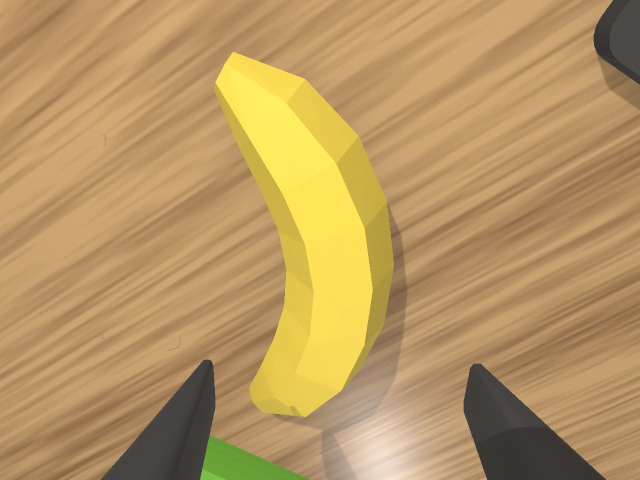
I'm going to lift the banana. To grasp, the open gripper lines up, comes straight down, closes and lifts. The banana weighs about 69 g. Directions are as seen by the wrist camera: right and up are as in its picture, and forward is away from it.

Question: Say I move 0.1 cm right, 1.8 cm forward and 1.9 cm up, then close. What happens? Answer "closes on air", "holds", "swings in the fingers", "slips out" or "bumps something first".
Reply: closes on air

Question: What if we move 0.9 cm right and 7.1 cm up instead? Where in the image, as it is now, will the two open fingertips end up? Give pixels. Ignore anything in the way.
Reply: (253, 88) and (504, 96)
